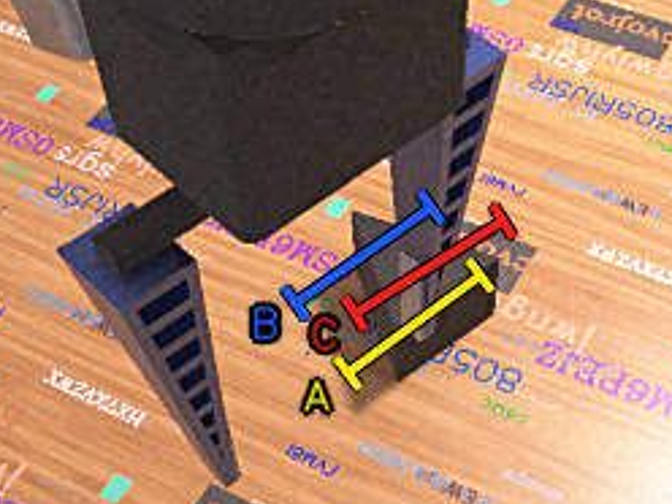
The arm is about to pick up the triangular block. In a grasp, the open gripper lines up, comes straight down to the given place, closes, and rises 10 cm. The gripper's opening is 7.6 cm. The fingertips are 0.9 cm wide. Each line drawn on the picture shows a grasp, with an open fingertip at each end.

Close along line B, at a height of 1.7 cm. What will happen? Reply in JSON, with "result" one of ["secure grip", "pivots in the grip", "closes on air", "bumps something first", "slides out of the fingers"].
{"result": "secure grip"}
